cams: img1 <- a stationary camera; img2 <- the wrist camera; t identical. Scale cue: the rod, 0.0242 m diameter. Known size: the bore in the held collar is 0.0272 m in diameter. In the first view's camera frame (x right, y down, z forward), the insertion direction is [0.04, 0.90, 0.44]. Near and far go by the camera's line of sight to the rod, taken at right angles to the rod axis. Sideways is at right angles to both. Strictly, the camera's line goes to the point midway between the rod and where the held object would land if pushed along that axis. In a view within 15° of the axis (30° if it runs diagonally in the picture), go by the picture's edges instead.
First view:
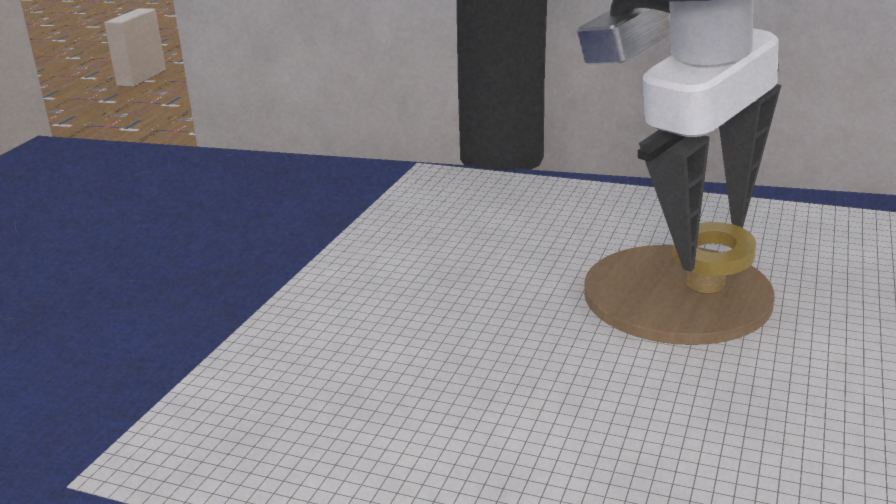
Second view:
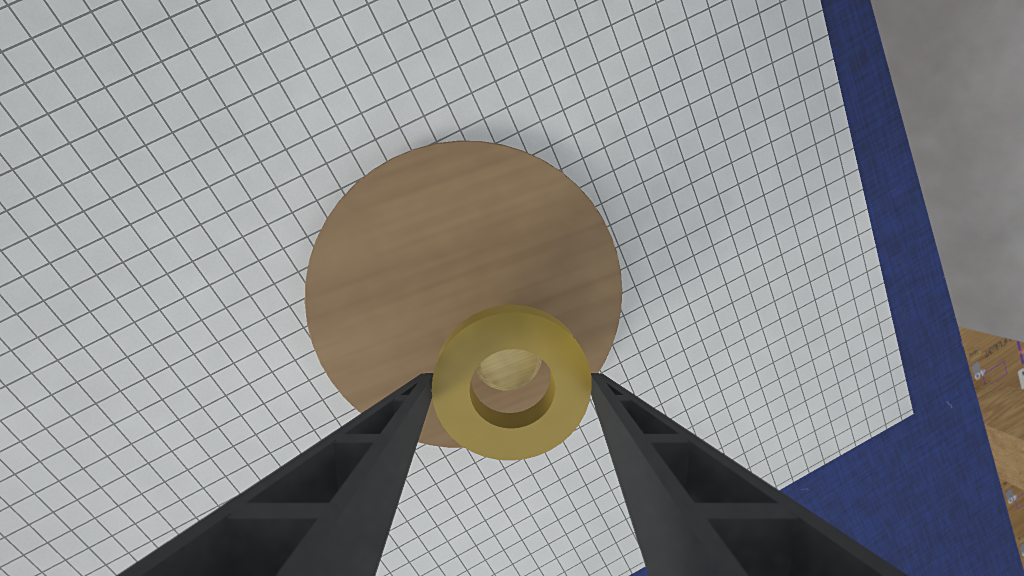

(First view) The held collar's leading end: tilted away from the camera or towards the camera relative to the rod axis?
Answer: Away
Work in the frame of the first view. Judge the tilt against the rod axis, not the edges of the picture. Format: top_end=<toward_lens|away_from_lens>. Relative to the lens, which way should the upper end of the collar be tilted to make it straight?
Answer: top_end=away_from_lens
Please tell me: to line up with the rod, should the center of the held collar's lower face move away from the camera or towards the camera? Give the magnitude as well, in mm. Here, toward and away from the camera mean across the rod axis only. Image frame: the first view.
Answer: Away, 2 mm
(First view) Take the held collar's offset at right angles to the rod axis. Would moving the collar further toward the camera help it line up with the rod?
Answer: No
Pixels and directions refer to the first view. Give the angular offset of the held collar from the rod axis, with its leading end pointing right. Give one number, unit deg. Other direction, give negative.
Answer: 3
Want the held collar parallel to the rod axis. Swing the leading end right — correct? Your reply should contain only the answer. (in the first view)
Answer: No
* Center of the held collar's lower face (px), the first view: (714, 254)
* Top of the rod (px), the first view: (708, 257)
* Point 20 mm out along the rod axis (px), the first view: (710, 229)
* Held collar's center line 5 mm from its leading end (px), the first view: (714, 247)
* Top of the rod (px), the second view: (509, 360)
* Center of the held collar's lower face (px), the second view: (510, 376)
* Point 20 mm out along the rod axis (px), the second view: (519, 386)
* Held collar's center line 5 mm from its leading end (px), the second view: (511, 383)
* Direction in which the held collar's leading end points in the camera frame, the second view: [-0.06, -0.21, 0.97]
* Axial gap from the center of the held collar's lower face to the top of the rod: 4 mm
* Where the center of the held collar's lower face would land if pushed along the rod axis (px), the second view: (509, 372)
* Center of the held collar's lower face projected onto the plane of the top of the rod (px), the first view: (713, 259)
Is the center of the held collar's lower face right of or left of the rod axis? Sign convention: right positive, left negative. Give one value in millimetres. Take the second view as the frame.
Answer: -2
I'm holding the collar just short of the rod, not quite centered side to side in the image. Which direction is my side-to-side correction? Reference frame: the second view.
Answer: Rightward.
